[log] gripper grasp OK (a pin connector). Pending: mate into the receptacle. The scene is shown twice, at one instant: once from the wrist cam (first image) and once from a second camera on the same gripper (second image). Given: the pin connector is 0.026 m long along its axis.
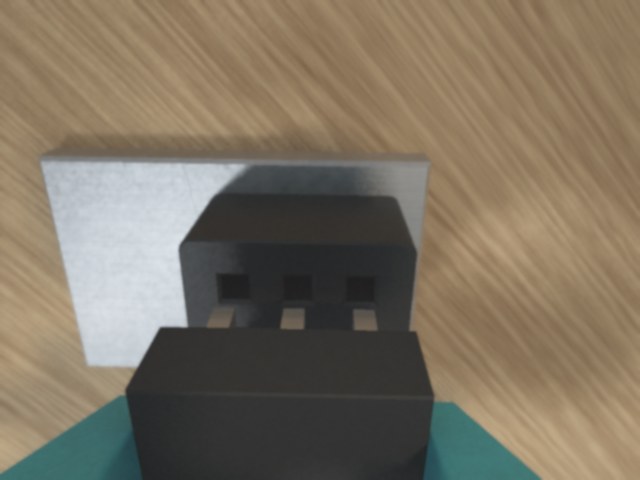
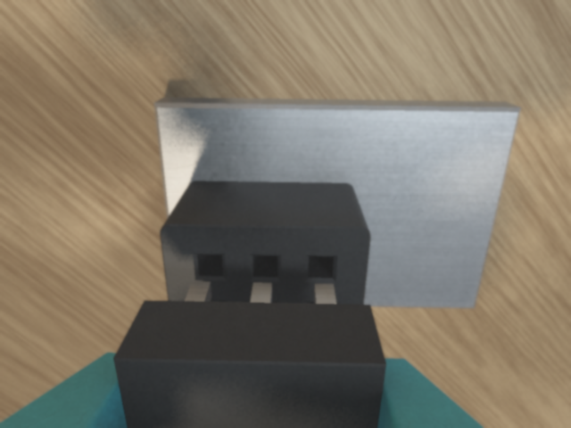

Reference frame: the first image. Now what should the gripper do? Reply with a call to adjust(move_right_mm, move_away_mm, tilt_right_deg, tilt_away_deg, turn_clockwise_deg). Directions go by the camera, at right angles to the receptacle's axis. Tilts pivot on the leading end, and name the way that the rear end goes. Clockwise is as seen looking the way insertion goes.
adjust(0.0, -0.3, 0, 0, 0)
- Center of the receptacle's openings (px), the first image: [297, 316]
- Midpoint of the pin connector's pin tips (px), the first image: [294, 345]
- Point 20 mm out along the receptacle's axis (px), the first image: [289, 387]
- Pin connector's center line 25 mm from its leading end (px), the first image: [282, 461]
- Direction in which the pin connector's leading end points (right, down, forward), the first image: [0.02, -0.41, 0.91]
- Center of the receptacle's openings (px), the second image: [265, 291]
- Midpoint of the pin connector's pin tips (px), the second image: [263, 315]
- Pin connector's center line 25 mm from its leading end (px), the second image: [252, 419]
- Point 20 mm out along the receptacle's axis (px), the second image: [259, 355]
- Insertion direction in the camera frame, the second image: [0.01, -0.41, 0.91]
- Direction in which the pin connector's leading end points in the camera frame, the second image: [0.02, -0.41, 0.91]
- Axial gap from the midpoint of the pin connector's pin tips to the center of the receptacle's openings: 8.8 mm
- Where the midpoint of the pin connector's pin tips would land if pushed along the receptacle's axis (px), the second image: [265, 290]
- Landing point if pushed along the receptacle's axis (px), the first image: [297, 318]
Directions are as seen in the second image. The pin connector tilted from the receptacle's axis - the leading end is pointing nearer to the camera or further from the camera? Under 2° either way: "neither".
neither
